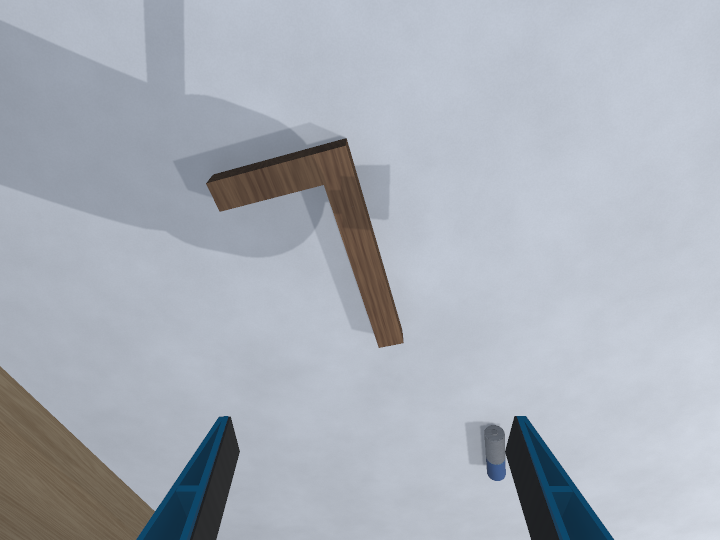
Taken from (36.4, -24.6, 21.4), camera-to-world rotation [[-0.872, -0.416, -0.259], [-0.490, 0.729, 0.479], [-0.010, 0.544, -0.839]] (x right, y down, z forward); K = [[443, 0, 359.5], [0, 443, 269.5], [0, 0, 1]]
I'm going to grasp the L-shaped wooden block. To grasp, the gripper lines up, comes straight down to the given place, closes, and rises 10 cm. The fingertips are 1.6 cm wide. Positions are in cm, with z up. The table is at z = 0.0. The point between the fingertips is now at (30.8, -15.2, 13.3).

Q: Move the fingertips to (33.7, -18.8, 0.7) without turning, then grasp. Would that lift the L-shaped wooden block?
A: No.

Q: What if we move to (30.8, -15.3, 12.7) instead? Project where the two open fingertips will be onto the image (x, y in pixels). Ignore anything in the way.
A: (241, 416) and (505, 416)

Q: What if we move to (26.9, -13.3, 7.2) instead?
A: (336, 369) and (513, 369)
